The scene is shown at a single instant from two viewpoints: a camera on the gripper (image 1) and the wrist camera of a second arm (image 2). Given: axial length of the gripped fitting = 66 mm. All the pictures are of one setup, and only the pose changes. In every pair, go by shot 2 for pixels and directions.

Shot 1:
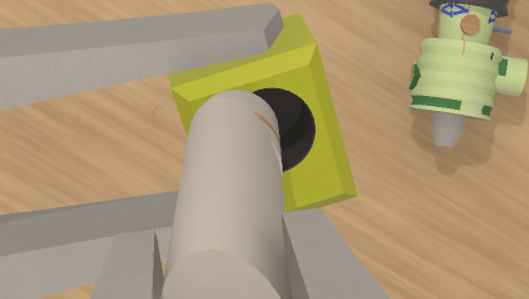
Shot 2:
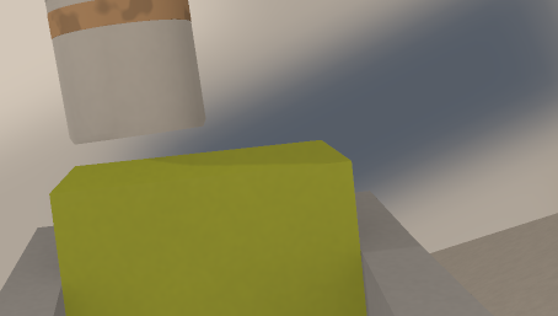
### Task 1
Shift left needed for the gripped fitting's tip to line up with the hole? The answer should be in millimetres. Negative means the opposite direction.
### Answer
-3.2
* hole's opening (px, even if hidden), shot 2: [173, 159]
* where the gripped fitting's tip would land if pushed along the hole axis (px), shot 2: [142, 161]
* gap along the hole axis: 2.6 mm

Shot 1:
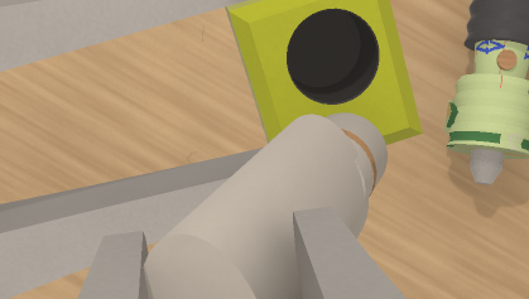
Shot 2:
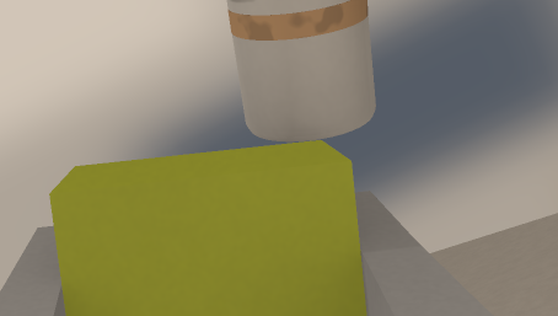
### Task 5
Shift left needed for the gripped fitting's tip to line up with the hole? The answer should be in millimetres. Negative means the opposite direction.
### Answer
+14.9
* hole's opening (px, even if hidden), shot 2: [173, 159]
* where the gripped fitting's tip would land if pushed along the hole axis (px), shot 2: [313, 144]
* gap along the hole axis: 2.6 mm

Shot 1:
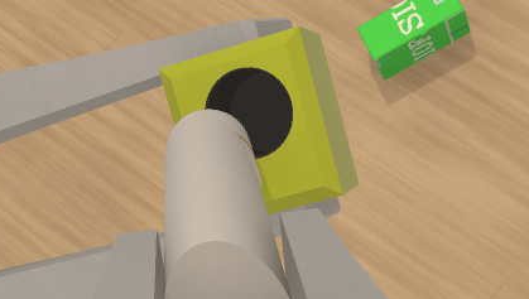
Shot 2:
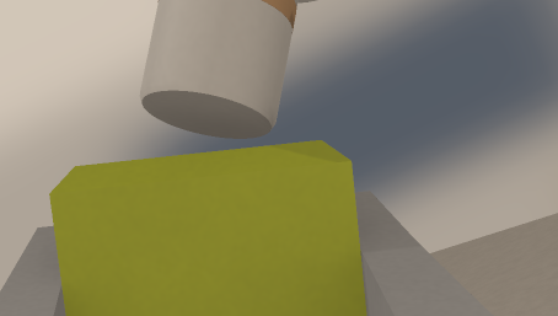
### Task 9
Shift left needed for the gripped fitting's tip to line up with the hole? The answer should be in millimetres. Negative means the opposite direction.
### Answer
+3.9
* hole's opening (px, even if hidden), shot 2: [173, 159]
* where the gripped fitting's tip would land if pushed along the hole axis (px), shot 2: [211, 153]
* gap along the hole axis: 3.7 mm

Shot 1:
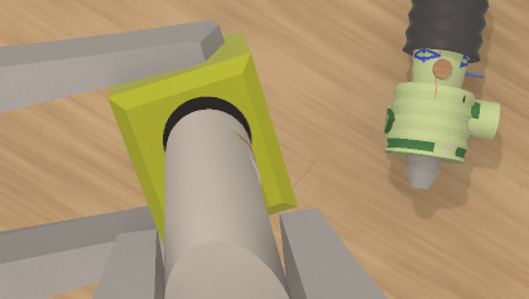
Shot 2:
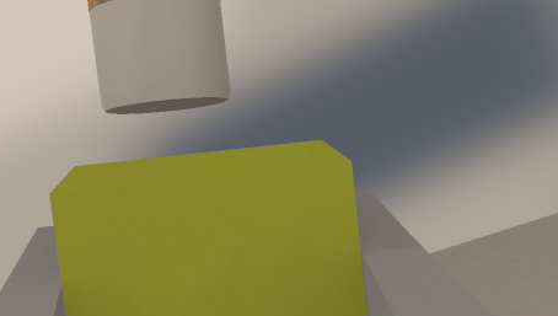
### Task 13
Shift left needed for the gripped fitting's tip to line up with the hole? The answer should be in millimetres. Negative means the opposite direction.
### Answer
0.0
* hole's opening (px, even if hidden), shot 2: [173, 159]
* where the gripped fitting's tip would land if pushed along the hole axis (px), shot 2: [173, 159]
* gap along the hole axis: 5.7 mm
